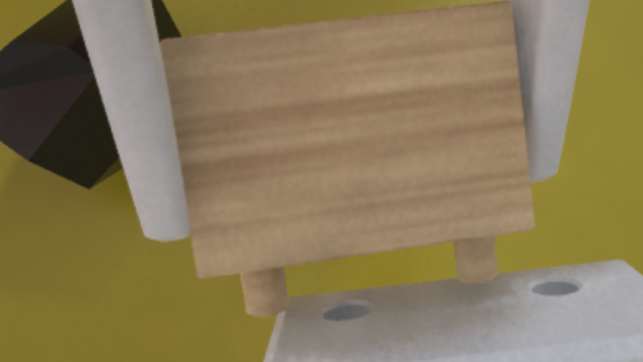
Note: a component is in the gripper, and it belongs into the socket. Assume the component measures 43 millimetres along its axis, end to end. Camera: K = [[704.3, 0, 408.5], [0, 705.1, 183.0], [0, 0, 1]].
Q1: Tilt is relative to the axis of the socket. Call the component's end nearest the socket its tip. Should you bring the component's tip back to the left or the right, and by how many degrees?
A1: The left, 2°

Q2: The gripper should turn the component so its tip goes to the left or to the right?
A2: So the tip goes to the left.

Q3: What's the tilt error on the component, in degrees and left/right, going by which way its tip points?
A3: 2° right

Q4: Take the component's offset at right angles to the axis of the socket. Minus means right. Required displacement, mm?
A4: -12.1 mm

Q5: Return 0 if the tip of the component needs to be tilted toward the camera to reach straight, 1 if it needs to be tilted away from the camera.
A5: 1

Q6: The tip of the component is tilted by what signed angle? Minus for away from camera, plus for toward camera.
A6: +5°

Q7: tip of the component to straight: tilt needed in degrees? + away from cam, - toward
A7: +5°
